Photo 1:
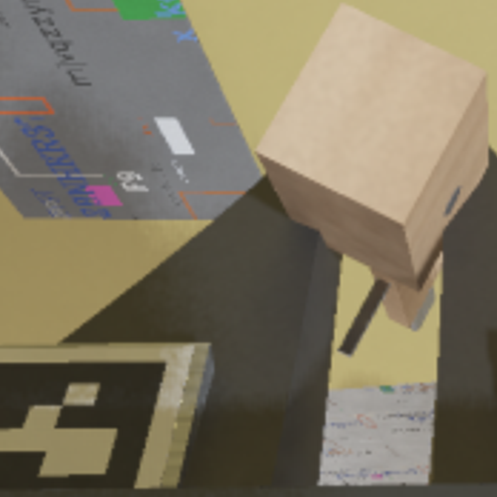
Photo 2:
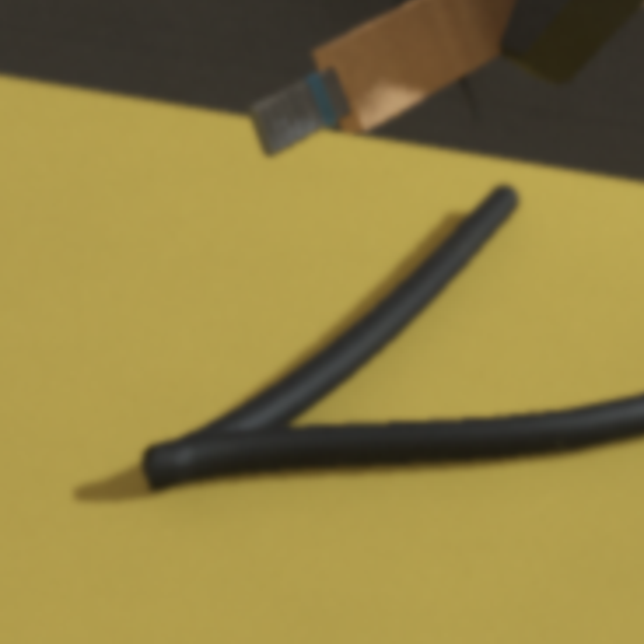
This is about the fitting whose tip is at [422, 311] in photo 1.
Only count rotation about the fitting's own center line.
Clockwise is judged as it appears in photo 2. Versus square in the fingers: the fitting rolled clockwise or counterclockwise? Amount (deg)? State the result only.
Counterclockwise, 28 degrees
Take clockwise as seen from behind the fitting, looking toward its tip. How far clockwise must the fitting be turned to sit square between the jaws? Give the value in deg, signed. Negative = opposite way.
-28
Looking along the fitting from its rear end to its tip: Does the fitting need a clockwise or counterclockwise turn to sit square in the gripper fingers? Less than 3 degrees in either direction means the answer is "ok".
Counterclockwise
